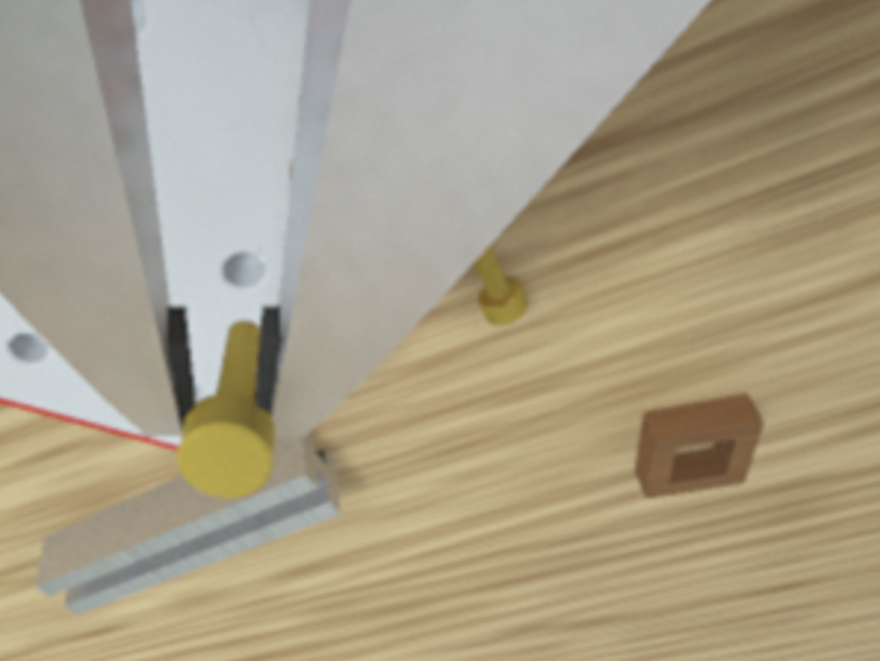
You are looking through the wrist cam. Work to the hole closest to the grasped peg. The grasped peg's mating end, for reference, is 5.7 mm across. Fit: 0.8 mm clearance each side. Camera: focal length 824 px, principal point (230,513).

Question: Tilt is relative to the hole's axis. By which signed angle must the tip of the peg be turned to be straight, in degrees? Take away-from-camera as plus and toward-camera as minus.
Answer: -9°
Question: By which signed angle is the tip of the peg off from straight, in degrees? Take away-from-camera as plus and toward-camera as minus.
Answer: +9°
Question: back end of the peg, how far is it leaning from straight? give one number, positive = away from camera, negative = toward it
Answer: -9°
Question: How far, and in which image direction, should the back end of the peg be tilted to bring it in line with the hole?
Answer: 5° to the right
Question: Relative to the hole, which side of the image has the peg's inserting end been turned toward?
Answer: Right
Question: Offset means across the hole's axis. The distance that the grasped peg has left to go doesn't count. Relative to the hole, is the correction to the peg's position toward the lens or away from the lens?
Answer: Away from the lens
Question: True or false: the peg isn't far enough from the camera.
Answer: True
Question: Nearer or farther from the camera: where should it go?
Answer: farther
